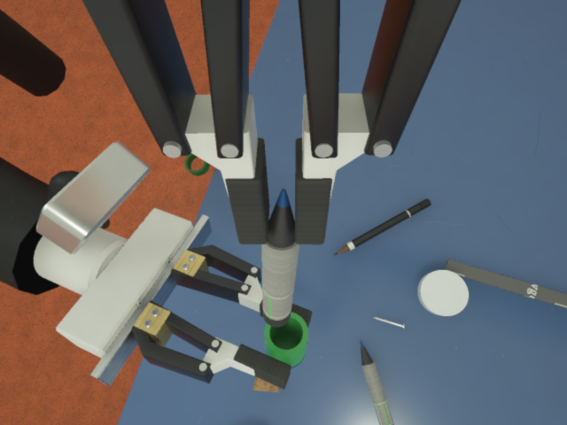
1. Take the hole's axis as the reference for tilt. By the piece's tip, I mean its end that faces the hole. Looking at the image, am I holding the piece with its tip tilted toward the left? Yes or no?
Yes
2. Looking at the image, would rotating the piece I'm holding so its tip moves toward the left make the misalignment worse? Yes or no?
Yes
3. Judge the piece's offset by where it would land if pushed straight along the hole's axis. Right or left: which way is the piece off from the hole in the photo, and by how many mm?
Left, 5.6 mm
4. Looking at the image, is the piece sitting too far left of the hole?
Yes
